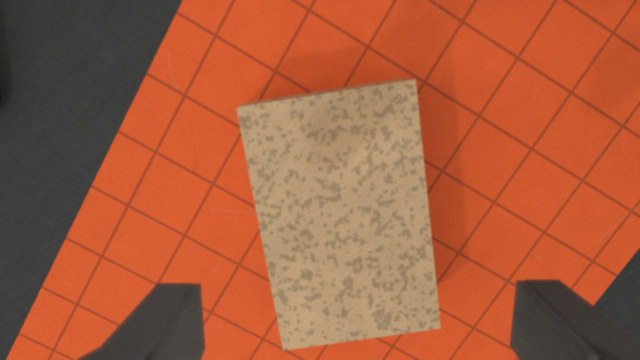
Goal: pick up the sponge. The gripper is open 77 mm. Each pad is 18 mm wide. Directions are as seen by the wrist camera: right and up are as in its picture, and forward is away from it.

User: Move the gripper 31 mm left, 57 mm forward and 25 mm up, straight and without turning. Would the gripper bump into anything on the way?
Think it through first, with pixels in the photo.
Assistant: Path of the gripper's tip: [358, 314] to [261, 203]
Height above the table: 81 mm to 20 mm
After 63 mm, a finger hits the sponge at [379, 186].
Answer: Yes

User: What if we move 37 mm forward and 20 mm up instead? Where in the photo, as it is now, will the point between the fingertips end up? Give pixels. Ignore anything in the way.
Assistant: [348, 220]

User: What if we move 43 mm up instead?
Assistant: [358, 142]

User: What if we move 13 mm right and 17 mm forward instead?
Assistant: [397, 297]

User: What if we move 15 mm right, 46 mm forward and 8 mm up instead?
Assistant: [391, 254]

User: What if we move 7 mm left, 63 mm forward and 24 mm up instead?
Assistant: [327, 205]

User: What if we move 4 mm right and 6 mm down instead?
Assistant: [374, 336]
